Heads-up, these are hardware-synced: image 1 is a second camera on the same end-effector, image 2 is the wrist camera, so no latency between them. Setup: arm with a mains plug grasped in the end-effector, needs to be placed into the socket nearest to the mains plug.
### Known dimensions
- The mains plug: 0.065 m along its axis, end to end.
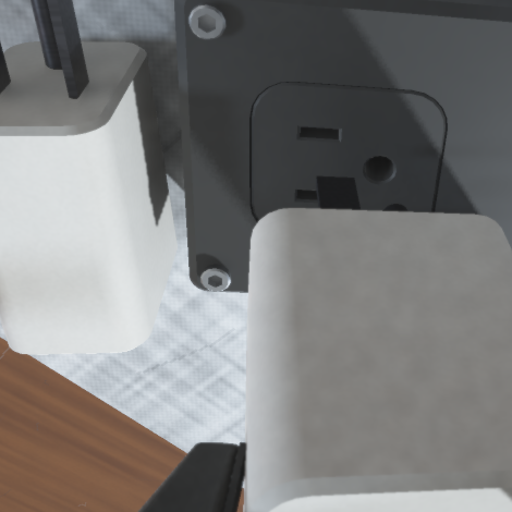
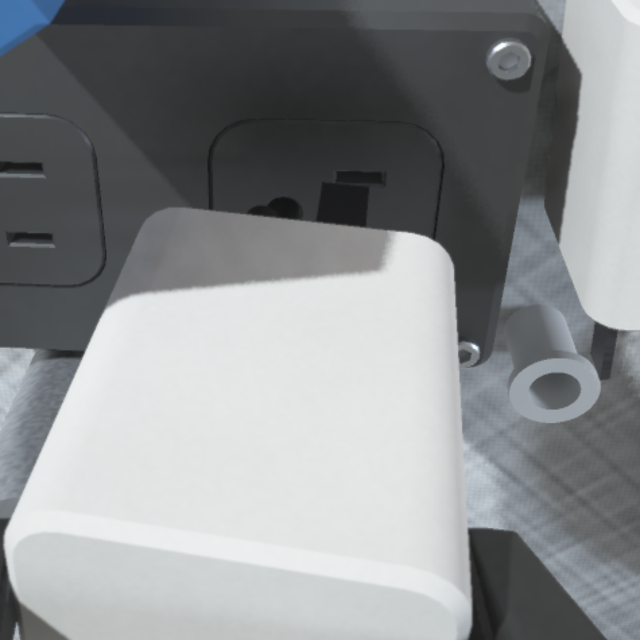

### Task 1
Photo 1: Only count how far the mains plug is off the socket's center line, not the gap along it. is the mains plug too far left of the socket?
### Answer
no
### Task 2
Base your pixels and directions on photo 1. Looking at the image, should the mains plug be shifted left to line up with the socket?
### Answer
Yes
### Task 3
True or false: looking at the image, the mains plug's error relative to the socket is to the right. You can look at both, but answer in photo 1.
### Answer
True
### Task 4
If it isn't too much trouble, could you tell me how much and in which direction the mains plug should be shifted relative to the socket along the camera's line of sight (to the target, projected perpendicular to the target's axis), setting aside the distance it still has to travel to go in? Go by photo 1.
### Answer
4.1 mm toward the camera
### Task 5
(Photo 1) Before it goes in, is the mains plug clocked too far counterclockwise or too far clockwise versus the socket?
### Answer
clockwise
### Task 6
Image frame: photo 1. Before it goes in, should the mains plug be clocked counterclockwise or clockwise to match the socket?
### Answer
counterclockwise
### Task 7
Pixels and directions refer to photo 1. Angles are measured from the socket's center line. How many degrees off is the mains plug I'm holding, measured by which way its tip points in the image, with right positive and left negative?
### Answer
-5.2°
